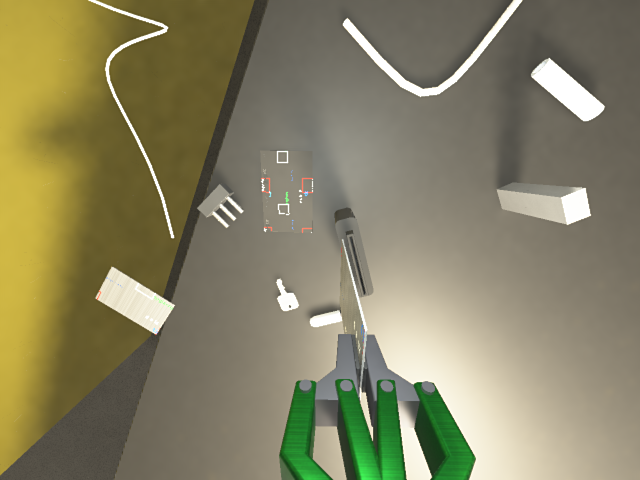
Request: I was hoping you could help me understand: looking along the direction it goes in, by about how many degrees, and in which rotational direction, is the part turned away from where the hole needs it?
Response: 15° clockwise
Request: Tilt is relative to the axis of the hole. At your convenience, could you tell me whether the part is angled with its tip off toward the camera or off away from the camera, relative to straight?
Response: Toward
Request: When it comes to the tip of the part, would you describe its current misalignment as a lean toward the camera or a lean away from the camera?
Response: Toward
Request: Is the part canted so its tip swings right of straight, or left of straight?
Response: Left
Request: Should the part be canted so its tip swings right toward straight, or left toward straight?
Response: Right
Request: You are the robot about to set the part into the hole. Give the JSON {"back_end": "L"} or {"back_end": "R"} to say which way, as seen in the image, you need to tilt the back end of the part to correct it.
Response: {"back_end": "L"}
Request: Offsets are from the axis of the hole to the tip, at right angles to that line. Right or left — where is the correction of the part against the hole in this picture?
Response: Right
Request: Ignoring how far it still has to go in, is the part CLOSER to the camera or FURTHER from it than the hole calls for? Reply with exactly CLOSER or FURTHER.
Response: CLOSER
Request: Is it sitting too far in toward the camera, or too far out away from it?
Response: Too far in toward the camera
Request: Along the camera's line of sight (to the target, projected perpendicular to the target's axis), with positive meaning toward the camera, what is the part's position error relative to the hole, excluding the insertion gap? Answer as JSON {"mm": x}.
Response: {"mm": 10.8}
